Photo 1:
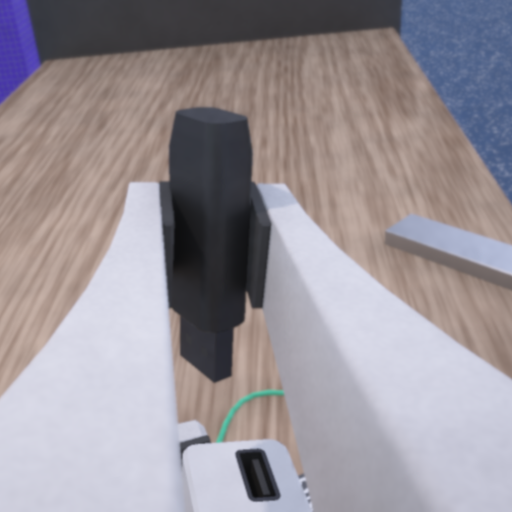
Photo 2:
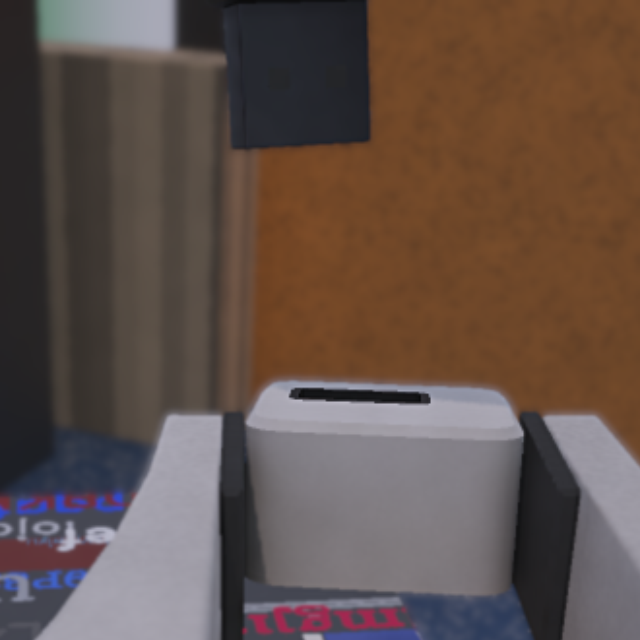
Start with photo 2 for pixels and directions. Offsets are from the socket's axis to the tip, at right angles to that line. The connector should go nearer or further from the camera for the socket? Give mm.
Further, 11.2 mm.

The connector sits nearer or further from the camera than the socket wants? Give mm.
Nearer, 11.2 mm.

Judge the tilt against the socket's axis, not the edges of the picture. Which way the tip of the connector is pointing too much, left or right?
It points too much to the right.

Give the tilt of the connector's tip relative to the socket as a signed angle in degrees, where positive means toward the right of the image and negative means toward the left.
+4°

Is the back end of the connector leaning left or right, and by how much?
Left, 4°

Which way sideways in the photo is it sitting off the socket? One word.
left
